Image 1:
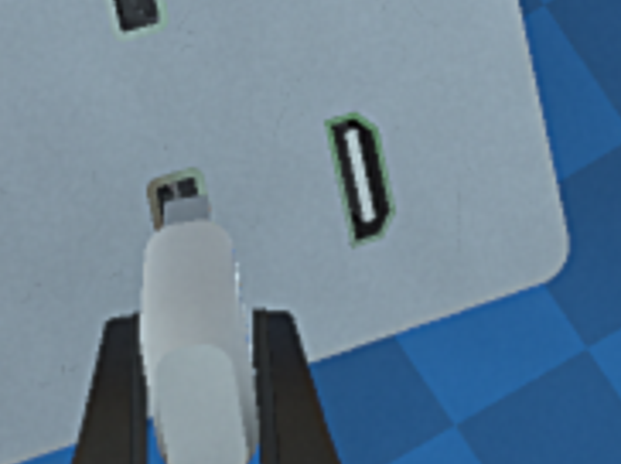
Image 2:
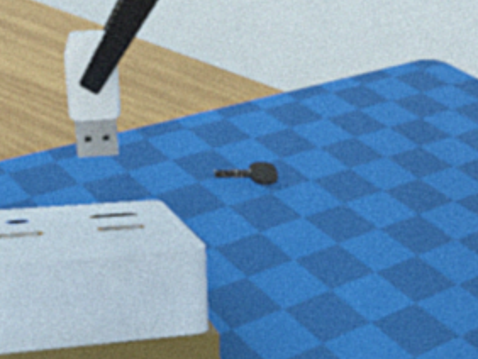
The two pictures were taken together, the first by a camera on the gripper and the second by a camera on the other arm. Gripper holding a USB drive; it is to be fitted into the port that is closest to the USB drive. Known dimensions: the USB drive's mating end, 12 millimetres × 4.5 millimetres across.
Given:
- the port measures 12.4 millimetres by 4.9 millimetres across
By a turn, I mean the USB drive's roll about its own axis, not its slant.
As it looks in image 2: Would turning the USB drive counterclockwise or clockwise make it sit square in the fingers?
clockwise
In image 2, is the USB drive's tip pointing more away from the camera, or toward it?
away
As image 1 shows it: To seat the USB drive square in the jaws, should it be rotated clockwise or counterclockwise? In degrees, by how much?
clockwise, 7 deg
